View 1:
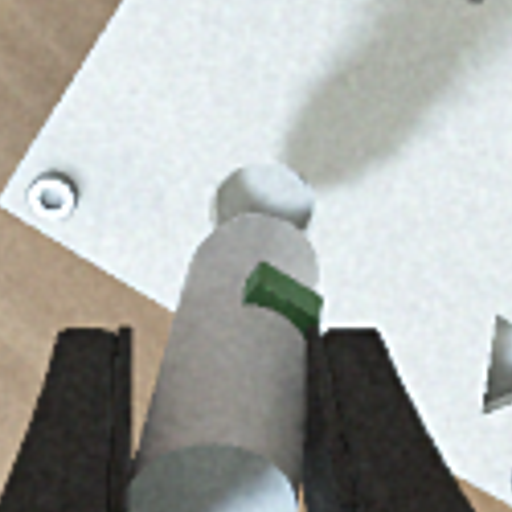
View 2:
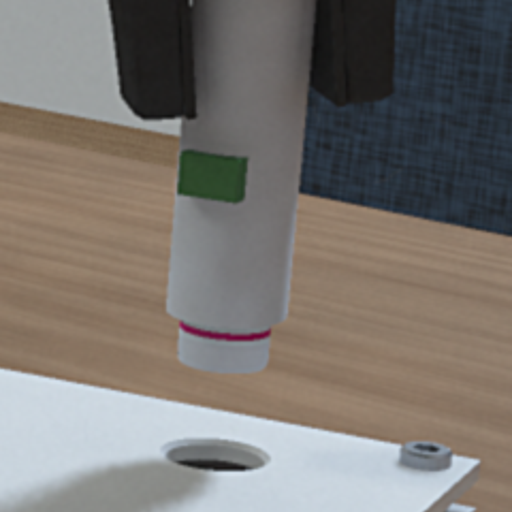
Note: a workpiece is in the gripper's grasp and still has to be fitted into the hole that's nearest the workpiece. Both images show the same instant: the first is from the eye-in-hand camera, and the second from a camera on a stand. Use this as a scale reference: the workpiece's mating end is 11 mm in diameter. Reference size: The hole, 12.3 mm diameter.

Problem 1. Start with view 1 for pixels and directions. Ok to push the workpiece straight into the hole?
Yes. It's lined up and straight, so guide it straight in.

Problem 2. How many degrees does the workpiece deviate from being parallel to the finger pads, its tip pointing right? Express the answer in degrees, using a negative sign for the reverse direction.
8

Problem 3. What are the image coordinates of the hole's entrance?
[263, 211]

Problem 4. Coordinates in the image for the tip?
[256, 254]

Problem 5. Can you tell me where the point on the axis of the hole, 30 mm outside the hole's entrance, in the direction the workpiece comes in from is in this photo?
[242, 331]

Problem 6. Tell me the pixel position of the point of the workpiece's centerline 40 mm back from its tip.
[220, 450]

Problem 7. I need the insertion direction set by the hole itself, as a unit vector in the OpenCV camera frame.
[0.13, -0.28, 0.95]

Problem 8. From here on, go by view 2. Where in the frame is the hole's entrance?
[215, 454]

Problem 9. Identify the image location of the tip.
[222, 362]

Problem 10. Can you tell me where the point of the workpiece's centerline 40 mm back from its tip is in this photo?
[250, 32]

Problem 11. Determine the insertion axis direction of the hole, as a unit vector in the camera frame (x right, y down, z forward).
[-0.07, 0.97, 0.22]

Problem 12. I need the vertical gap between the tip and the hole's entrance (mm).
11.6 mm

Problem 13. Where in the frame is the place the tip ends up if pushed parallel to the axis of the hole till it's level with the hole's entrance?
[214, 453]

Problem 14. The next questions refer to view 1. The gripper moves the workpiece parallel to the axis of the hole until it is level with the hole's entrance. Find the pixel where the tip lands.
[263, 212]

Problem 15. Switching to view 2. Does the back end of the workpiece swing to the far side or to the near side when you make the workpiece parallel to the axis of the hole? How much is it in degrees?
0°

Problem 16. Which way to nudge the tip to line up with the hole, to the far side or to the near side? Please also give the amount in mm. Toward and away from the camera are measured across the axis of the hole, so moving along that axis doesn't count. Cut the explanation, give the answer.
near side, 0.2 mm
